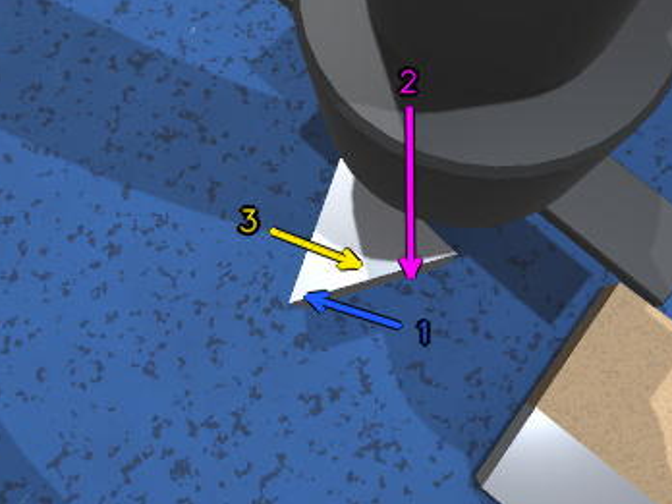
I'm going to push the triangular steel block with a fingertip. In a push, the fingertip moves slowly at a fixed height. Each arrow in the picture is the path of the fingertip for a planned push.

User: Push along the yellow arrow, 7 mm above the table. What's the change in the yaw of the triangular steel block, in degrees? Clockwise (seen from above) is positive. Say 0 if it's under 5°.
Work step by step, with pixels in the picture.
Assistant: The push goes from [273, 231] to [357, 264].
In the picture, it goes mostly right.
The center of mass is at [366, 239].
The push's line passes below the center of mass.
Pushing right, below the center of mass, turns it counterclockwise.
Answer: -53
